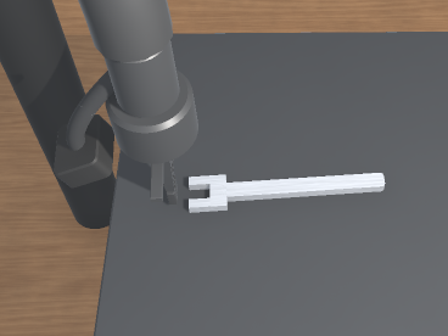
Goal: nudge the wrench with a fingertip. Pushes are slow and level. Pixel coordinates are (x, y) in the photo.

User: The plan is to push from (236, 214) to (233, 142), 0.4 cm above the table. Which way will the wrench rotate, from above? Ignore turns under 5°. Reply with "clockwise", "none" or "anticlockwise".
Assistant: clockwise

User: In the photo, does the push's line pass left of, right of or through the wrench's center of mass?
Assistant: Left of it
